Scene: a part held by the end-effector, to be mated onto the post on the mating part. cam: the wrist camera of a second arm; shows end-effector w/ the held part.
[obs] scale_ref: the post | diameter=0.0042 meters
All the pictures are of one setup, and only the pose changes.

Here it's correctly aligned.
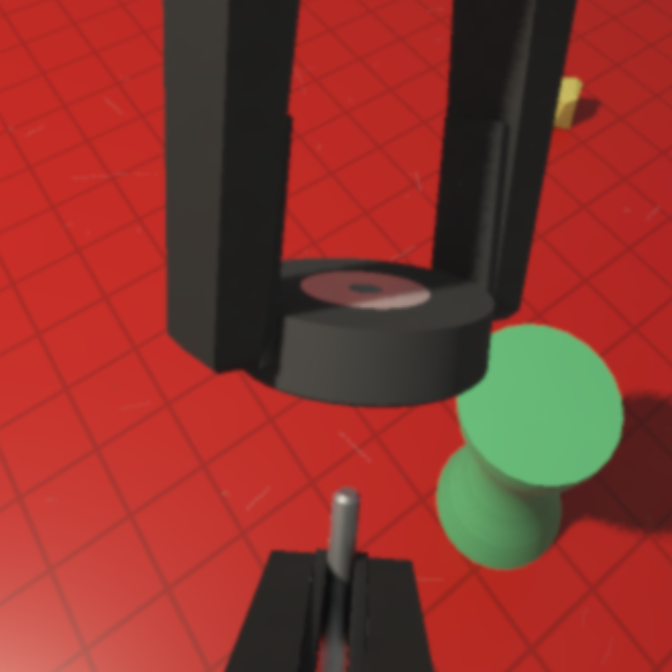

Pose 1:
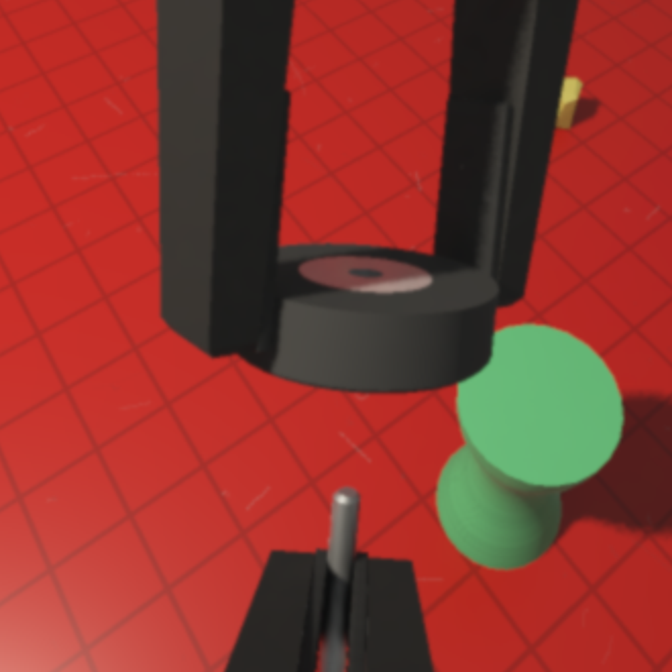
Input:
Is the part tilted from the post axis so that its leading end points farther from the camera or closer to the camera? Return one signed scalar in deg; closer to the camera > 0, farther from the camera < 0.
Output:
0.0
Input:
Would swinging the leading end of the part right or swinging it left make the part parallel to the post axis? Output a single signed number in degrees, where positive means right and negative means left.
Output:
0.0

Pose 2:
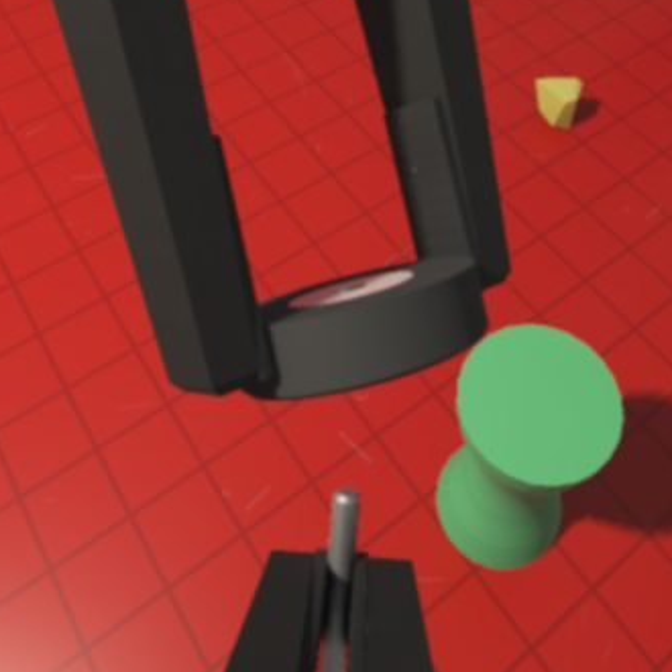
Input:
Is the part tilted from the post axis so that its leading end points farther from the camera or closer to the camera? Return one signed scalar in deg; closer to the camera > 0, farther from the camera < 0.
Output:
7.2
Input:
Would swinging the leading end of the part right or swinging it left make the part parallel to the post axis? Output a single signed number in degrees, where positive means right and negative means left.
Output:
-18.3

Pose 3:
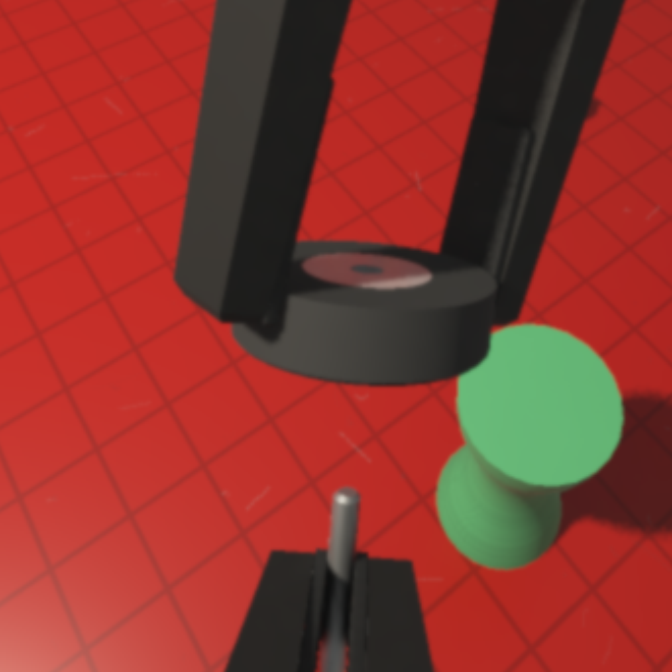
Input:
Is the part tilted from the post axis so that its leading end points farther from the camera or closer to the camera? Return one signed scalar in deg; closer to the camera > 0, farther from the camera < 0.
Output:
-0.3
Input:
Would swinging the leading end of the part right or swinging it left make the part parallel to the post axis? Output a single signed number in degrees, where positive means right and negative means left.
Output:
0.1

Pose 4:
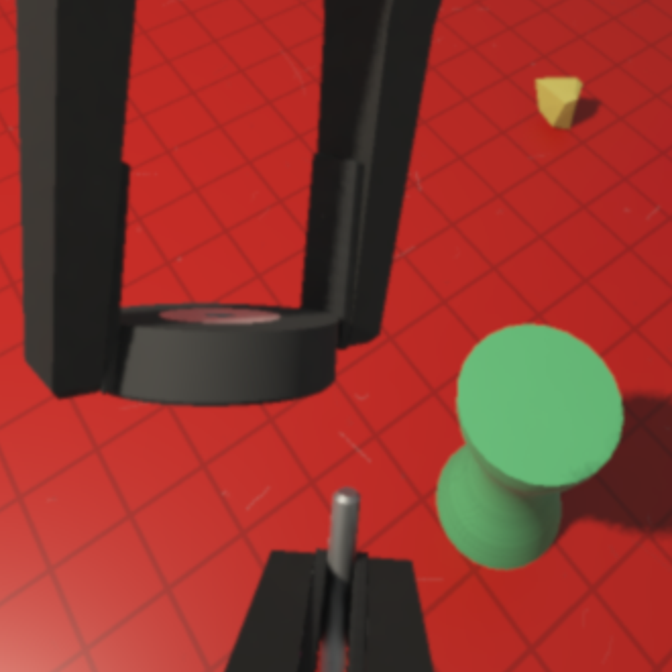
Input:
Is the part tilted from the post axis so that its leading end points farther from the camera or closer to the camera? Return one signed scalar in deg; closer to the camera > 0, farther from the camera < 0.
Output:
10.8
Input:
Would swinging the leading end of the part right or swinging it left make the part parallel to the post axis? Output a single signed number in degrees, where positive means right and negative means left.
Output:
-1.5

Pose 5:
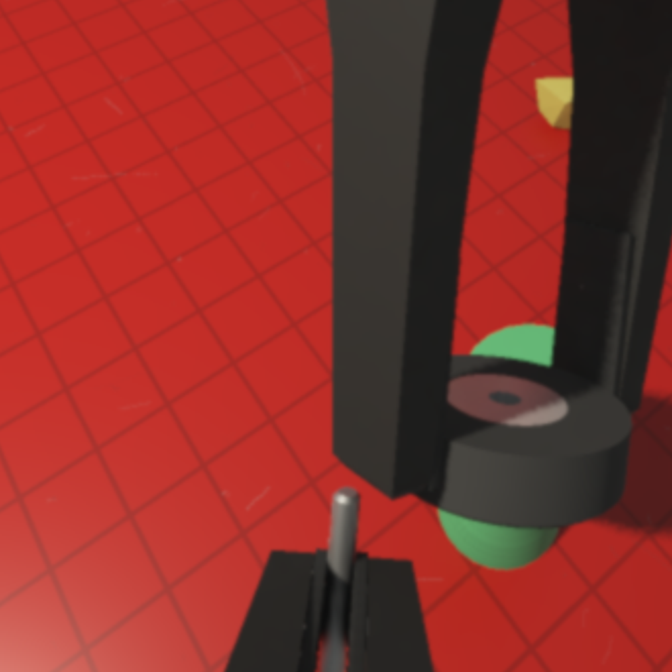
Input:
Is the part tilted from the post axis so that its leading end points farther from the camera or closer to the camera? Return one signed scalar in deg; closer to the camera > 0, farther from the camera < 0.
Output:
0.0
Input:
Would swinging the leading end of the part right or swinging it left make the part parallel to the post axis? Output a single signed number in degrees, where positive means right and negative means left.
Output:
0.0

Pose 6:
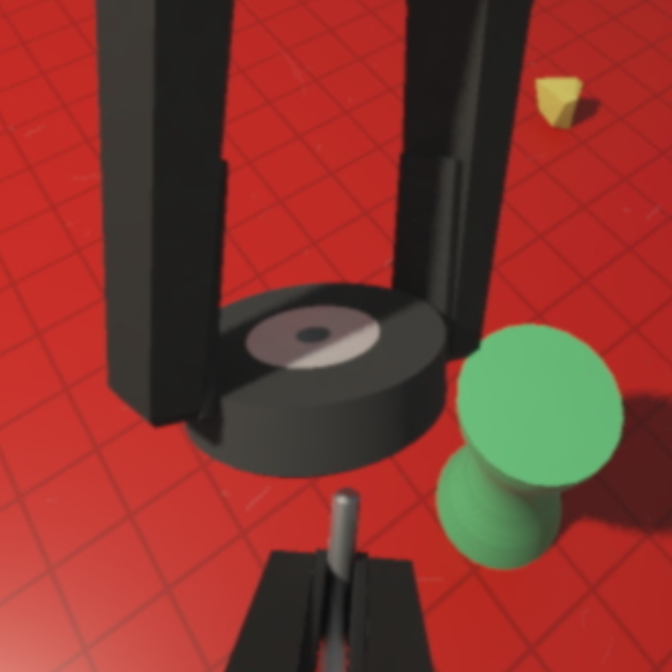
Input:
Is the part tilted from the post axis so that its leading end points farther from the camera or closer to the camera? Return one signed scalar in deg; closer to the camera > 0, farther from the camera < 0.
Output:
-7.9
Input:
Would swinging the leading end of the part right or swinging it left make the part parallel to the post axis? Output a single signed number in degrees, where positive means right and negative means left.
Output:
-7.9

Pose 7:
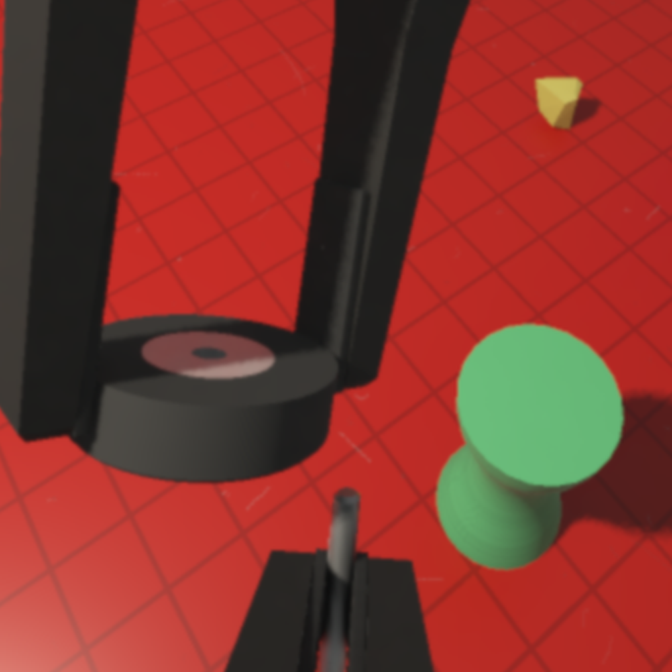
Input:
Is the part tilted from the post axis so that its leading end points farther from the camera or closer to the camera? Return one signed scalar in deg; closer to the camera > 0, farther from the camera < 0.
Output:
1.1
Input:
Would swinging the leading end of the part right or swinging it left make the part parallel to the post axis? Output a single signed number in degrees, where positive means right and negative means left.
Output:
3.0
